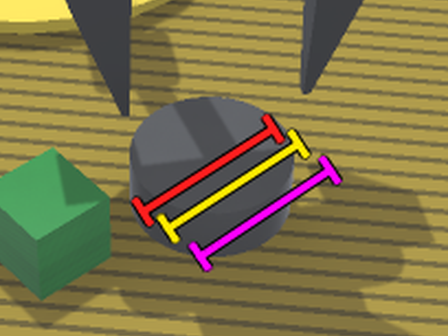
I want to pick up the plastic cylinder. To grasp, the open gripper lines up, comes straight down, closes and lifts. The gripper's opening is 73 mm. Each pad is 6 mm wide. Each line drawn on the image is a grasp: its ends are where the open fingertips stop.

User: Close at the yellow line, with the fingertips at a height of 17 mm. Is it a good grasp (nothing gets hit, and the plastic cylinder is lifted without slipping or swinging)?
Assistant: Yes
